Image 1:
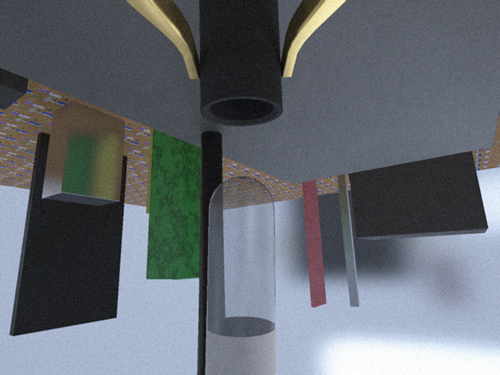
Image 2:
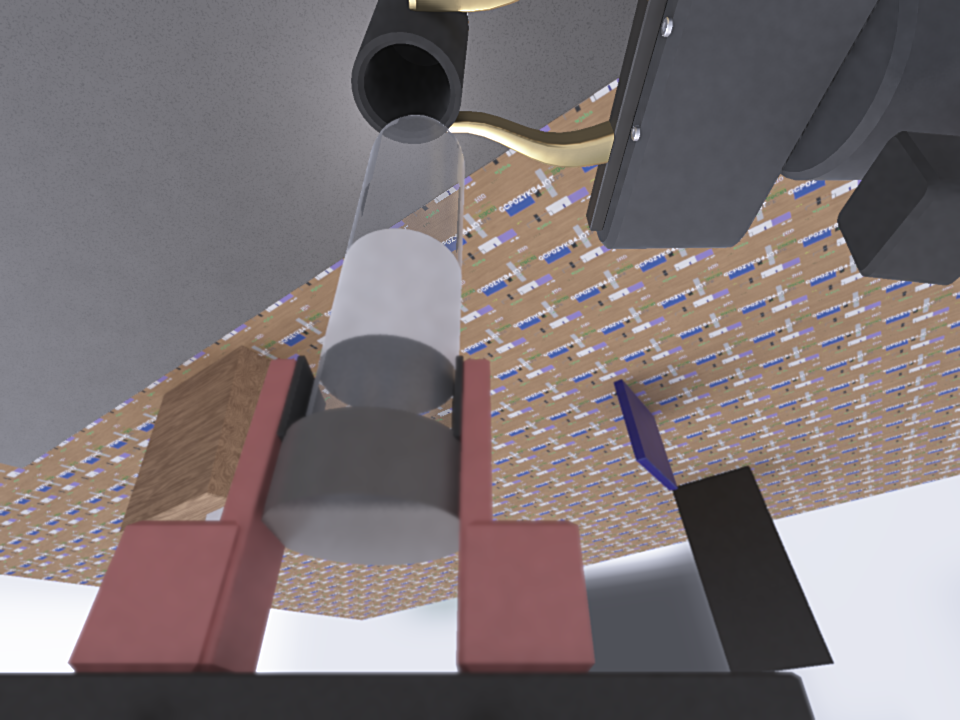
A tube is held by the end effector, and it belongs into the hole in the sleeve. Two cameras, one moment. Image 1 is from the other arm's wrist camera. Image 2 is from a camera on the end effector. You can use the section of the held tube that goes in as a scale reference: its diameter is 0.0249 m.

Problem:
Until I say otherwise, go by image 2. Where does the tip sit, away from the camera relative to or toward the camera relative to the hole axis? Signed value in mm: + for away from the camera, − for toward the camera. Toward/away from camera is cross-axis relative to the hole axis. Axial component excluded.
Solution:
-2.5

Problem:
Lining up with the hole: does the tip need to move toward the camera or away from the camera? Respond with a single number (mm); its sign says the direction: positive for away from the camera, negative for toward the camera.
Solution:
2.5

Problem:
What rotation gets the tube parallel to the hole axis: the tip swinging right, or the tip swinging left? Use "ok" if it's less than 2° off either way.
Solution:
ok

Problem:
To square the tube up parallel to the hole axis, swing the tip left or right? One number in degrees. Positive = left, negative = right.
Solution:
-1.2

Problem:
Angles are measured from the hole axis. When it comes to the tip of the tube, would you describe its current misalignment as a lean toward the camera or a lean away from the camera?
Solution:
Away
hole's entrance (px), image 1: (241, 113)
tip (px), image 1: (242, 177)
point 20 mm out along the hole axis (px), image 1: (243, 159)
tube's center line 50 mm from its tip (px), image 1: (241, 313)
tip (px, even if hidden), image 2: (421, 142)
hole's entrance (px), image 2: (406, 93)
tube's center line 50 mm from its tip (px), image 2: (404, 262)
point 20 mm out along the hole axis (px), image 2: (398, 127)
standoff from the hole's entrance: 28.4 mm
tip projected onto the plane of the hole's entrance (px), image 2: (430, 92)
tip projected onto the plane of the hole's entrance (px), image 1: (240, 106)
